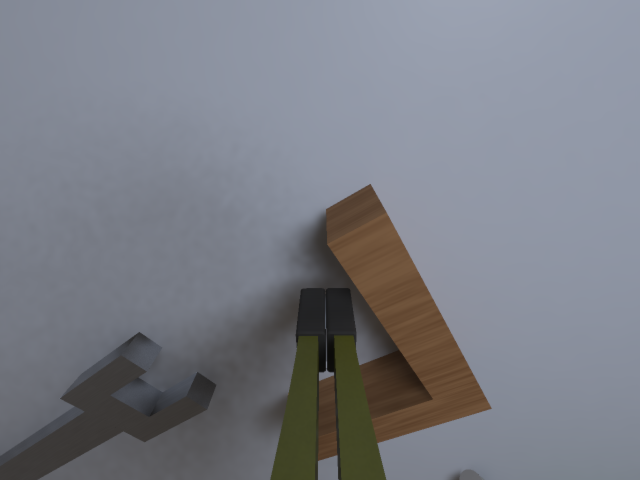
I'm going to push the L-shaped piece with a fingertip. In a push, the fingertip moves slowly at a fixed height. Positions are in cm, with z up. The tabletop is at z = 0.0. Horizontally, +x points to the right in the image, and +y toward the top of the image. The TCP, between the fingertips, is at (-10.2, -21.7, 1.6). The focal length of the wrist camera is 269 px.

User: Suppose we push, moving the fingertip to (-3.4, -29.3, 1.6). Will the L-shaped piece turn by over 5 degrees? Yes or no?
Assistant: No

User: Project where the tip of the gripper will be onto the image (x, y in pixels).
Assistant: (456, 419)
